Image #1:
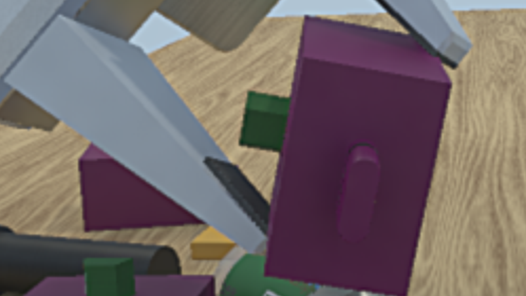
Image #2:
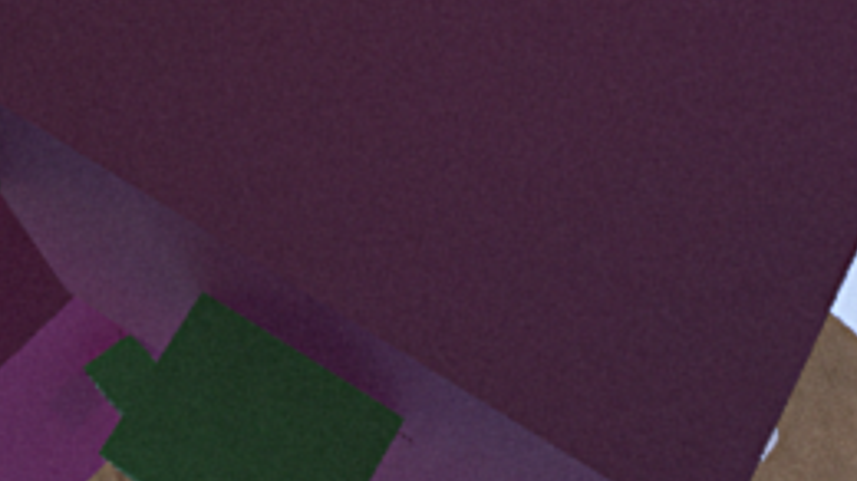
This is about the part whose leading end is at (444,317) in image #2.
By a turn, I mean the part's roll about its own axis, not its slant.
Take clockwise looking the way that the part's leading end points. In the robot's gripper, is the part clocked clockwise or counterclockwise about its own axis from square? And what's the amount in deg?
31° clockwise
